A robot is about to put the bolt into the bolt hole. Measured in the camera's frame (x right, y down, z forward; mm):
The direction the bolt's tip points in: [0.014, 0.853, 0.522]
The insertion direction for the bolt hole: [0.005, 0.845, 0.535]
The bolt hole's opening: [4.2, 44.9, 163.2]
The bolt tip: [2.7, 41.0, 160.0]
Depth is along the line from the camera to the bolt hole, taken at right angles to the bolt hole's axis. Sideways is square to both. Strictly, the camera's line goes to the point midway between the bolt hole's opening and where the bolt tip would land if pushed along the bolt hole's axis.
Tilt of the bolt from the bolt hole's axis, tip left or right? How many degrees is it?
right, 1 degree

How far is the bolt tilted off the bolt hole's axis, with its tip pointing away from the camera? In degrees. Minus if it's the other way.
-1

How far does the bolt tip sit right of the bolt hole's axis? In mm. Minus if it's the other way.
-1.5

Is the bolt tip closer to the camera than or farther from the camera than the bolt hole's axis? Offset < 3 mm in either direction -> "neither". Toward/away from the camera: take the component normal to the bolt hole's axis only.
neither
